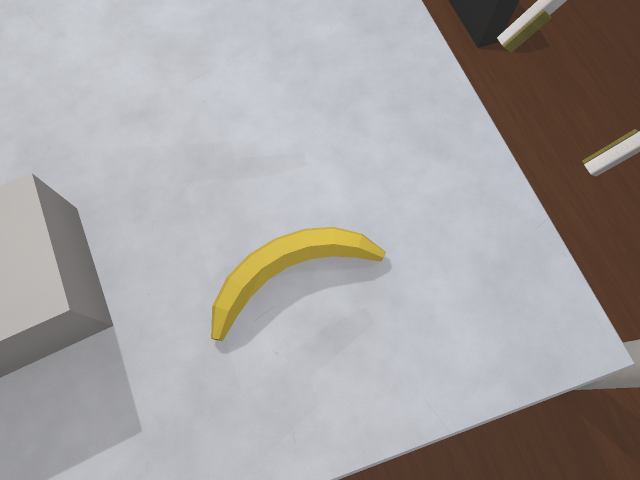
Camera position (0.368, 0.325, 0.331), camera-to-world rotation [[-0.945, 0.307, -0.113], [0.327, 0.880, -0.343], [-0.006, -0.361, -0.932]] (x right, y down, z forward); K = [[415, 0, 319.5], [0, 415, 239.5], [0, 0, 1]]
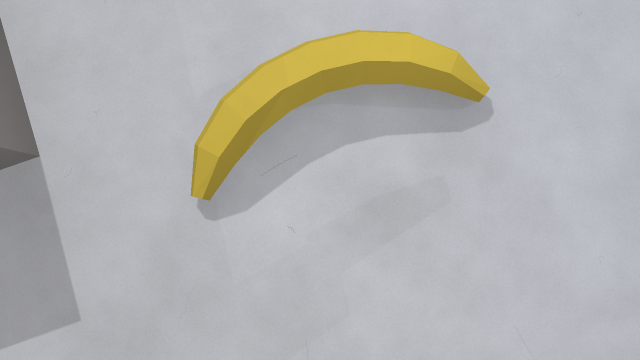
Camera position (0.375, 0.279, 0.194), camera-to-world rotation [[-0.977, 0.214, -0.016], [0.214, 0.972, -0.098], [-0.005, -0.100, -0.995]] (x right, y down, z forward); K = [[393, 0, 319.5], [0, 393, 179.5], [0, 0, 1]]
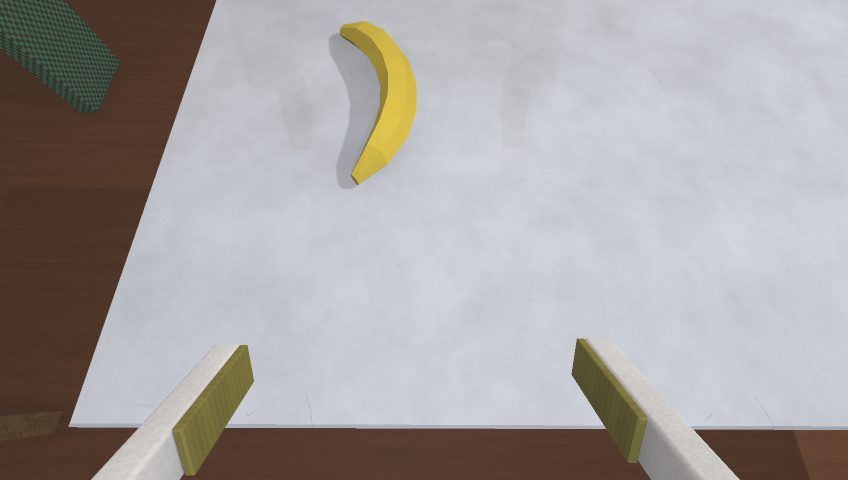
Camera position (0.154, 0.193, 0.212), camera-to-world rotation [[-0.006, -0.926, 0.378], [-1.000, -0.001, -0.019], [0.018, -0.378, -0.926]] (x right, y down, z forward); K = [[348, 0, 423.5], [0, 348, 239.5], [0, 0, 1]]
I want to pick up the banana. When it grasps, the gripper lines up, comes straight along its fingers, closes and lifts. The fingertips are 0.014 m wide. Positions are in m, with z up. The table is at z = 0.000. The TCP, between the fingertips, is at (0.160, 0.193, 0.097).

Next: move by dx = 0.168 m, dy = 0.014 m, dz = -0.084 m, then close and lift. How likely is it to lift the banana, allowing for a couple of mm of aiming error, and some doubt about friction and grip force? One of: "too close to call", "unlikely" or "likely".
too close to call

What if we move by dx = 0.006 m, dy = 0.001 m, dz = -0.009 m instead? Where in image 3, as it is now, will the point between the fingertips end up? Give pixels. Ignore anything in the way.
(413, 341)

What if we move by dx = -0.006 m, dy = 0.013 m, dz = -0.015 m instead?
(376, 380)

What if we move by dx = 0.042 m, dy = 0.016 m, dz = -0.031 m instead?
(378, 264)

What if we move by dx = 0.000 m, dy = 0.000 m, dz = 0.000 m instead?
(412, 359)

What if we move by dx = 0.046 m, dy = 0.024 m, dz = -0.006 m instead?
(352, 232)

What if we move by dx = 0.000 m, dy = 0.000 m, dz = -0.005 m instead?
(414, 360)
